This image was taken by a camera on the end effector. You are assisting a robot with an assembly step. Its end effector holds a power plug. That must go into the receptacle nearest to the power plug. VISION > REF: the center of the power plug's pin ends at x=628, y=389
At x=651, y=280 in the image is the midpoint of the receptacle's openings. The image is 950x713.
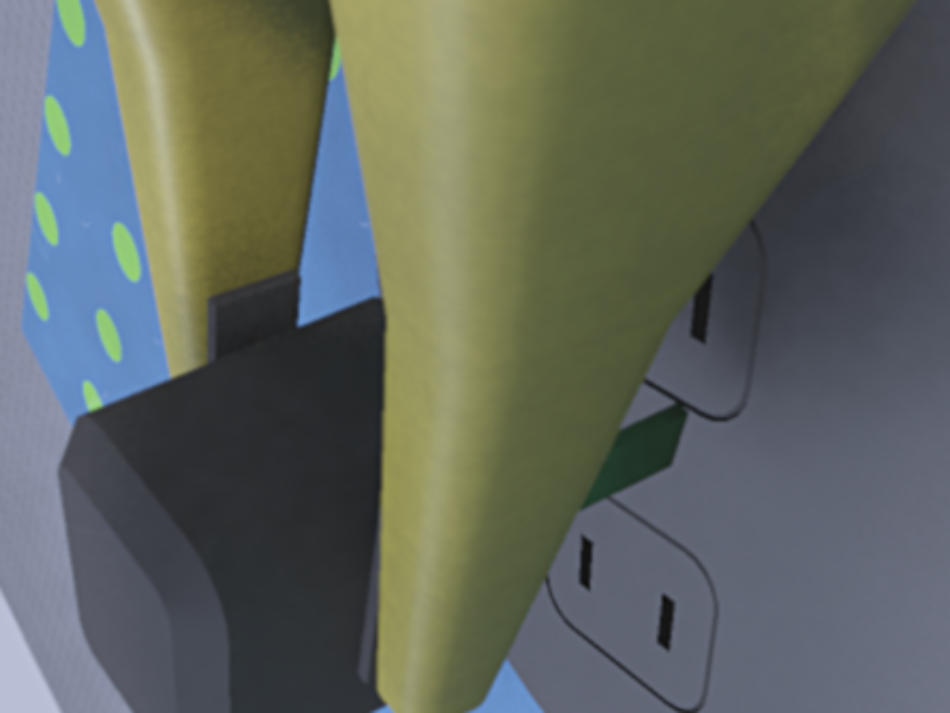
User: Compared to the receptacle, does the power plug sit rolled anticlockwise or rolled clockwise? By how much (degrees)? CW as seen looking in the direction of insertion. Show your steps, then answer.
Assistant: Across its leading end, its midline runs from x=577, y=343 to x=683, y=438
Matched to the receptacle, that would run from x=575, y=358 to x=686, y=423
So it's rolled about 13° clockwise
So: 13 degrees clockwise
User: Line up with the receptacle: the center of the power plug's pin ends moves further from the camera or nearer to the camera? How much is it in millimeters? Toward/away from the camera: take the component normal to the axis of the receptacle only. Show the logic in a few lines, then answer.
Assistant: Leading end at x=628, y=389, receptacle at x=651, y=280
Gap along the axis ≈ 8.1 mm
Pushed straight in, it lands at x=699, y=360
Its miss has a component of 17.3 px nearer to the camera
Scale that way ≈ 7.32 px/mm
Offset = 17.3 / 7.32 = 2.4 mm
So: 2.4 mm further
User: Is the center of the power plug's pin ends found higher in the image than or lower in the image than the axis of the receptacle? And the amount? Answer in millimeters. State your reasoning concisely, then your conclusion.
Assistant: Leading end at x=628, y=389, receptacle at x=651, y=280
Gap along the axis ≈ 8.1 mm
Pushed straight in, it lands at x=699, y=360
Its miss has a component of 91.9 px toward the bottom of the picture
Scale that way ≈ 11.18 px/mm
Offset = 91.9 / 11.18 = 8.2 mm
So: 8.2 mm lower
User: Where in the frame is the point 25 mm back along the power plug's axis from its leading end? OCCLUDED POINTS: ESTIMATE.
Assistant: x=394, y=498
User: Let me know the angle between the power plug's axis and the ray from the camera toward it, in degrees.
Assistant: 54
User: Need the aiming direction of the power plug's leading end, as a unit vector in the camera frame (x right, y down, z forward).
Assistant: [0.85, -0.41, 0.32]
